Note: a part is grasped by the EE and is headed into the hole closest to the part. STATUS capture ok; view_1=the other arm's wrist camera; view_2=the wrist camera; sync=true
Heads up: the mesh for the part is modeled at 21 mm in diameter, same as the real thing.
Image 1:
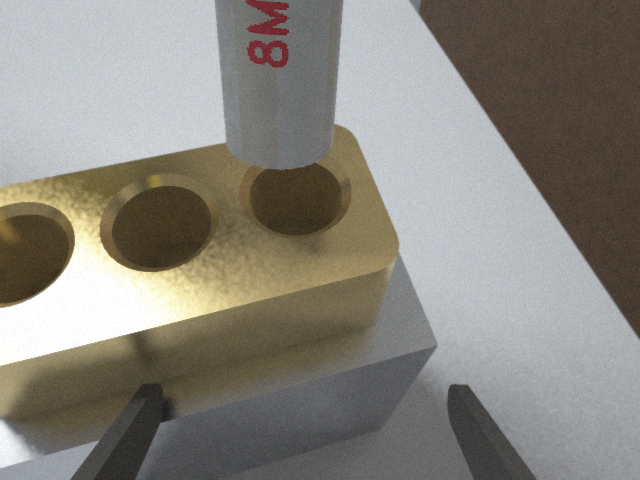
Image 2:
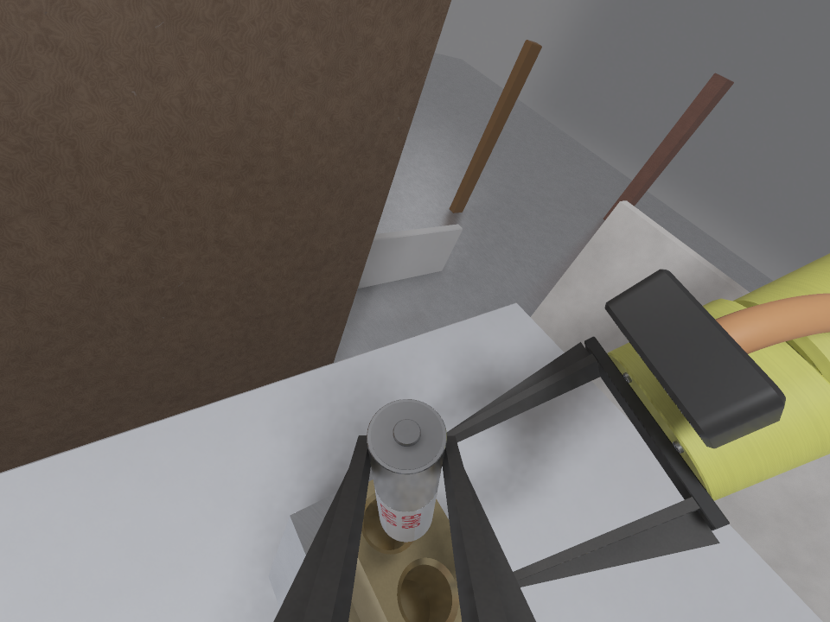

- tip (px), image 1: (279, 141)
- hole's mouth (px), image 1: (295, 190)
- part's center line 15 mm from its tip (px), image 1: (279, 67)
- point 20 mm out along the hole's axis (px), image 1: (293, 129)
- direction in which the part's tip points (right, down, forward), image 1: [-0.05, 0.76, 0.65]
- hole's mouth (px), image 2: (389, 520)
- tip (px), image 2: (406, 512)
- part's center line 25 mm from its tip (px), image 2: (406, 491)
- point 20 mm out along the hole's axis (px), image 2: (404, 503)
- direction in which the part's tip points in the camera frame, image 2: [-0.02, 0.65, 0.76]
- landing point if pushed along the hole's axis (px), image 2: (393, 526)
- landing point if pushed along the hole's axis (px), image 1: (283, 193)
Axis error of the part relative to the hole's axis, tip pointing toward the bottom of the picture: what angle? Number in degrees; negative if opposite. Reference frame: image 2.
-4.1
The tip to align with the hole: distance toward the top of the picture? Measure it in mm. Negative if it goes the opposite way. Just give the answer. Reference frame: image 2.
2
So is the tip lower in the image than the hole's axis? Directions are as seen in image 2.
yes
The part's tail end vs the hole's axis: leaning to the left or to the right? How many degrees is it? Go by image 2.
18.0° left
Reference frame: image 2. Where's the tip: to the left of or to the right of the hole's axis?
right
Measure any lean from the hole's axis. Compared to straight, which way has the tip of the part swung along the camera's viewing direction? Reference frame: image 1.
Toward the camera
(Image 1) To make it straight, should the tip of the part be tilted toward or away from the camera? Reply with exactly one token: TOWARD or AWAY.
AWAY
